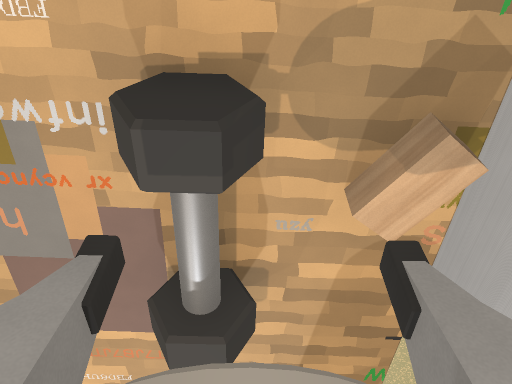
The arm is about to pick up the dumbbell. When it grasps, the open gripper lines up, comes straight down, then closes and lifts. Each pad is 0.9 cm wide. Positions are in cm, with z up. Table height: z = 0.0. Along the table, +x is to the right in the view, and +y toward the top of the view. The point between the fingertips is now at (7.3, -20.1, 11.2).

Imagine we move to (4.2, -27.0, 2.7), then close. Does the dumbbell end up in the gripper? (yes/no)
yes

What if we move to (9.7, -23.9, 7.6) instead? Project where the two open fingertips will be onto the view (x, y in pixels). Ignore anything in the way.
(224, 256) and (403, 259)

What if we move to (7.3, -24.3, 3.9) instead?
(180, 208) and (329, 210)

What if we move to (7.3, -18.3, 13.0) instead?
(85, 246) and (416, 252)

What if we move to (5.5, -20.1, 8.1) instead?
(98, 186) and (309, 190)

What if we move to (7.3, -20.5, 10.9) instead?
(128, 252) and (377, 256)

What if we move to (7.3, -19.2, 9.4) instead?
(134, 186) and (371, 191)
